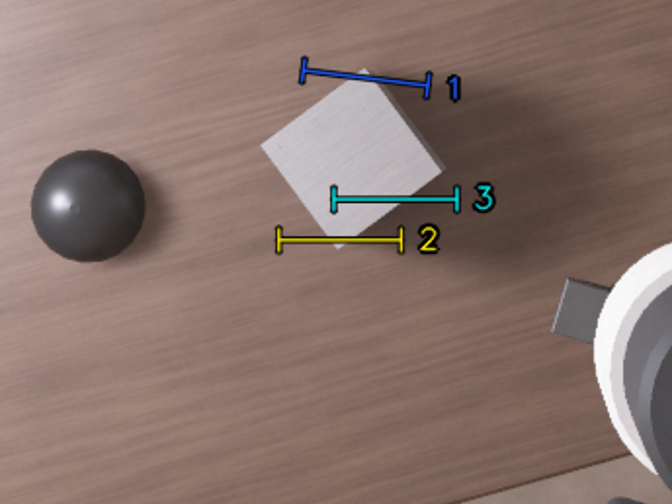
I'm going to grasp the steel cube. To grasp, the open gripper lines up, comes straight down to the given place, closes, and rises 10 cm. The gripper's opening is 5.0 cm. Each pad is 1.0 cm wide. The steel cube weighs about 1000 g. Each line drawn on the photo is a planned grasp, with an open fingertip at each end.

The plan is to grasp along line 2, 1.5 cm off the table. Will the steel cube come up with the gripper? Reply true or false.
false
